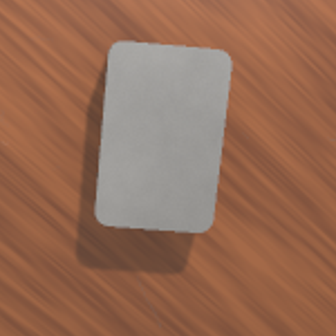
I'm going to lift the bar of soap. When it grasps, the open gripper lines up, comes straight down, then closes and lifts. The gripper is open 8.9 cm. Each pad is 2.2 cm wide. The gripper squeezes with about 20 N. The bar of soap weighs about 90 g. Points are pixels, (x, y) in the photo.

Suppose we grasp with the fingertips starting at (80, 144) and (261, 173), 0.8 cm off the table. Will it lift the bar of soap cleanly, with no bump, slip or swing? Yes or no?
Yes
